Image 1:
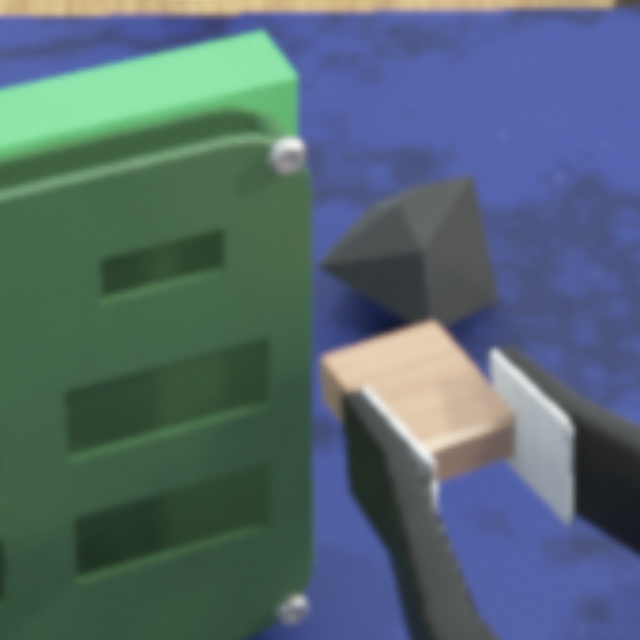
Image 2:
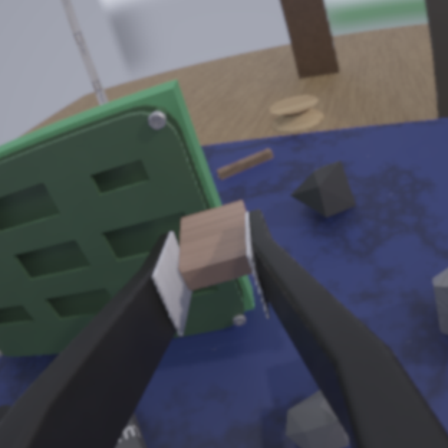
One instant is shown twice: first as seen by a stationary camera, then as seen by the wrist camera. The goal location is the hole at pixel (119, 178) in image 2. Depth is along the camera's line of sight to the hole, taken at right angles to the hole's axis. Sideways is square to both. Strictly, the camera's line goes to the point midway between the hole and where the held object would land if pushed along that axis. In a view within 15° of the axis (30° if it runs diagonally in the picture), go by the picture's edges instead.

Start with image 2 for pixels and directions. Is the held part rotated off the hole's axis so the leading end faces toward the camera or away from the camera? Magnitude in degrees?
away, 3°
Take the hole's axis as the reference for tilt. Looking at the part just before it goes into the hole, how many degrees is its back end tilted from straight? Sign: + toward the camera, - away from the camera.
+3°
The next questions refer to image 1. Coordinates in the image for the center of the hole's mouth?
(164, 266)
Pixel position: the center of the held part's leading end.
(375, 356)
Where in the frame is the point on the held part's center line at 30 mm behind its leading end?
(452, 449)
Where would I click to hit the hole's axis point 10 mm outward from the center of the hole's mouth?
(182, 297)
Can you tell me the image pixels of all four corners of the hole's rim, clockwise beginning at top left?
(99, 259), (225, 228), (226, 272), (102, 304)
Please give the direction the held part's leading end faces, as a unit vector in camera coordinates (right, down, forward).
[-0.42, -0.44, 0.79]
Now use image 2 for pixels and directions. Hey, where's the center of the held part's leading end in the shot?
(215, 218)
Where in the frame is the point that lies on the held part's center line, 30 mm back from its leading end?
(219, 267)
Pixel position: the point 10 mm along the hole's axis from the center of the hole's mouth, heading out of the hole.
(113, 189)
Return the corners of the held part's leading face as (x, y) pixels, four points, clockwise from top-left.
(183, 217), (240, 200), (247, 219), (191, 236)
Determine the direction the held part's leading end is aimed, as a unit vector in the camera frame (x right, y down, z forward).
[-0.10, -0.41, 0.91]
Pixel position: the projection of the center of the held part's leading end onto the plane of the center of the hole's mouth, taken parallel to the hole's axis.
(215, 197)
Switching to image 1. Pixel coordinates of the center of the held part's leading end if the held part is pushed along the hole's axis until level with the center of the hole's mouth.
(340, 306)
